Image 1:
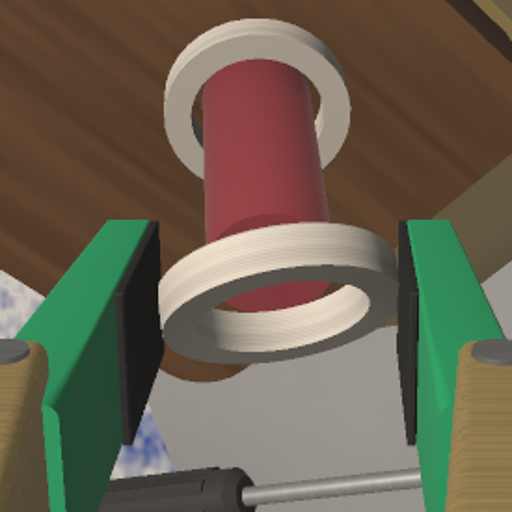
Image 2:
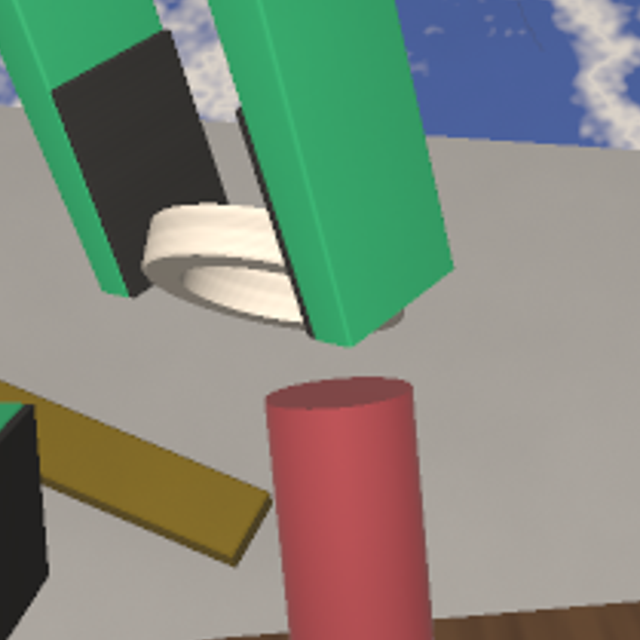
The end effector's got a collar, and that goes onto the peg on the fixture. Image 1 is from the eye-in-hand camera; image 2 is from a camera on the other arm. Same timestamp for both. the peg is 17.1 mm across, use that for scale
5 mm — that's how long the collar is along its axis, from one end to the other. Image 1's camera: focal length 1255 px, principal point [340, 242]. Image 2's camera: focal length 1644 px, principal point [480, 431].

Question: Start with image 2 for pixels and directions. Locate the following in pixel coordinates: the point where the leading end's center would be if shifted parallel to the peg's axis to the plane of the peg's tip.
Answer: [284, 407]
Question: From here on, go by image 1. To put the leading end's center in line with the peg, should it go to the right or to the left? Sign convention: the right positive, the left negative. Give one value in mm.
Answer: -0.6
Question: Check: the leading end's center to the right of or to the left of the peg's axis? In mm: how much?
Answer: Right, 0.6 mm
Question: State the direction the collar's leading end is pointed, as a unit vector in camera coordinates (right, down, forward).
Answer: [-0.18, -0.89, 0.42]
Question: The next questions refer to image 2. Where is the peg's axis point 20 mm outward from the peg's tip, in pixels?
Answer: [322, 218]
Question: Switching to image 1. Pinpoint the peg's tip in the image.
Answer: [271, 265]
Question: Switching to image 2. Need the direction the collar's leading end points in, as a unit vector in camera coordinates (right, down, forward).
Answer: [-0.16, 0.97, -0.18]
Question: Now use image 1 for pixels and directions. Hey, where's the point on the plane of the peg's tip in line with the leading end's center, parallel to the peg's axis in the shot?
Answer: [271, 215]
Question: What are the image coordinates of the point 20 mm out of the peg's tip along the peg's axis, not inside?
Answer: [280, 370]
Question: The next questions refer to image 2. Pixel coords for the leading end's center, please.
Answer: [273, 296]
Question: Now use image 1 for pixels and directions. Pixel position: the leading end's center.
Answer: [277, 277]
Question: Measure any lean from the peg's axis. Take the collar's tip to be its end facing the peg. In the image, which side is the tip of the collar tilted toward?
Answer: Left
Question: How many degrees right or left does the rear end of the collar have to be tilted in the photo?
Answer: 4° left.
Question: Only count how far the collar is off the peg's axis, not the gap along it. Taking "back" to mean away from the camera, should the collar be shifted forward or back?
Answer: back
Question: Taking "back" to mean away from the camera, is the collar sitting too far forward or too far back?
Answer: too far forward
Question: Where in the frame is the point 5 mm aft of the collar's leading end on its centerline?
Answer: [283, 315]
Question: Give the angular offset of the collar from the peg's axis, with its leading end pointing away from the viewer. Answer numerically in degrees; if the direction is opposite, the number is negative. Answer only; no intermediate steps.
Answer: -27
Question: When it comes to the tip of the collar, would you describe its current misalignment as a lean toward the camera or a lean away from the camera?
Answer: Toward
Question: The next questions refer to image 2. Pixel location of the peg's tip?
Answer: [338, 392]
